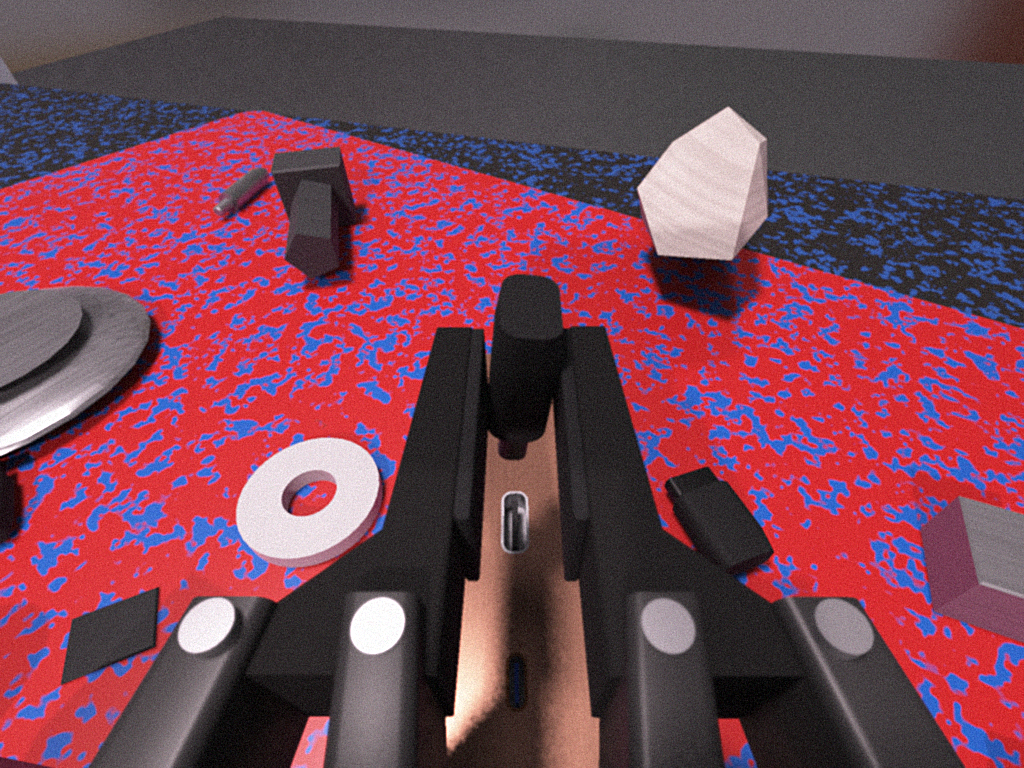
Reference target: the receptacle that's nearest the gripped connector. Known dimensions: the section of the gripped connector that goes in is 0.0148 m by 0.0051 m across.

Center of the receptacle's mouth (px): (515, 521)
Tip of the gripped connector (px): (512, 427)
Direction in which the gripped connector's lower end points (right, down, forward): [-0.10, 0.69, 0.71]
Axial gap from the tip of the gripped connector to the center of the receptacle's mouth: 36 mm
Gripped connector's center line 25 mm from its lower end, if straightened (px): (509, 319)
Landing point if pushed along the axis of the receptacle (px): (514, 525)

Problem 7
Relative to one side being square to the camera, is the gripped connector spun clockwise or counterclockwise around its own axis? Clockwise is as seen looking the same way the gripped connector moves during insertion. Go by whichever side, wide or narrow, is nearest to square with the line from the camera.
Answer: Counterclockwise

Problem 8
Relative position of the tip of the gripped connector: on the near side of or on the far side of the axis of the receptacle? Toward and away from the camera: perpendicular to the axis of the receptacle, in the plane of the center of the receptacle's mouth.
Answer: Near side

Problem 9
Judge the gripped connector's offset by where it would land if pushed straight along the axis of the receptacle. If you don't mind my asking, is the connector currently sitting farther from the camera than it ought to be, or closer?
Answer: closer

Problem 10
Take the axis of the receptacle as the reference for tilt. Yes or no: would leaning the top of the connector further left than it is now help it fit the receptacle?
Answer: yes
